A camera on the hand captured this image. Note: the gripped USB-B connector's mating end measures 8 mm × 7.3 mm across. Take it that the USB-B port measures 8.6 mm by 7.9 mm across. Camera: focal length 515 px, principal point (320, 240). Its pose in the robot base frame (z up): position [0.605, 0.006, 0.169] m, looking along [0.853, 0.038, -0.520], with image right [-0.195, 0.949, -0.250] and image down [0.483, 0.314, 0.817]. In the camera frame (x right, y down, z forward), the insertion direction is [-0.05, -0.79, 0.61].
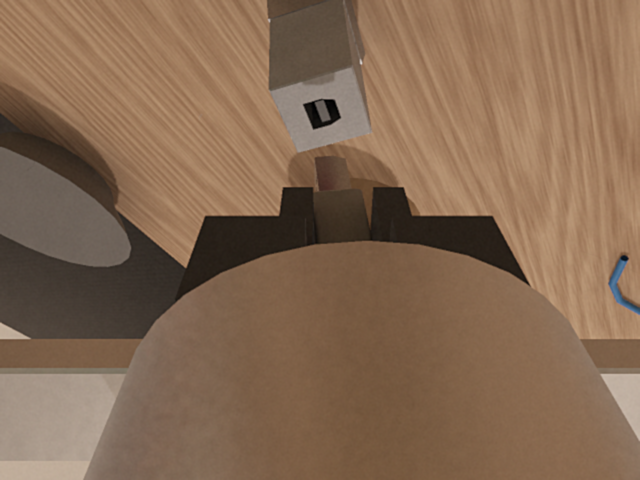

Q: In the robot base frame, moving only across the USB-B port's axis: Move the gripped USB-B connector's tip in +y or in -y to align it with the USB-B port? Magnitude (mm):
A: -y, 1 mm
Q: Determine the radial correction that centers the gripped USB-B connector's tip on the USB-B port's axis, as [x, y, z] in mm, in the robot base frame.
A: [-2.6, -1.3, 0.0]
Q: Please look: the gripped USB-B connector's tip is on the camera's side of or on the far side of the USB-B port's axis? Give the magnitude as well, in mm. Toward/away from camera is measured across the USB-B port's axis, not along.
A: Far side, 3 mm
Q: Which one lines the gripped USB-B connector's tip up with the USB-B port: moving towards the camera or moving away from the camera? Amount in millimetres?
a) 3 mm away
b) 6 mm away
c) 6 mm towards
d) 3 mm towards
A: d
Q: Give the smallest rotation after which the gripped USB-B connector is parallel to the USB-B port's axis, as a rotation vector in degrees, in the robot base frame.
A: [3, 1, 0]
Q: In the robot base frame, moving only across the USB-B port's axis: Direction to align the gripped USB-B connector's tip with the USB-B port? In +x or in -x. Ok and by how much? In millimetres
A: -x, 3 mm
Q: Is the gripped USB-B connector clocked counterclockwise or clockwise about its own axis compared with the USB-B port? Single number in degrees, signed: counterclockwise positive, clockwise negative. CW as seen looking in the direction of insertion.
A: -17.1
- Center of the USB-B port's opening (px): (323, 113)
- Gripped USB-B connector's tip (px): (329, 167)
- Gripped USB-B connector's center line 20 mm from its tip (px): (340, 234)
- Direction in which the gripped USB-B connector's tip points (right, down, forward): [-0.10, -0.78, 0.61]
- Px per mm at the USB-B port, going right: 4.0
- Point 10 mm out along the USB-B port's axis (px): (325, 139)
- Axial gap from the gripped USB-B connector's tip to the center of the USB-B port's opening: 17 mm
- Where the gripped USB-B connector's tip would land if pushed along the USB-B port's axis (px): (325, 121)
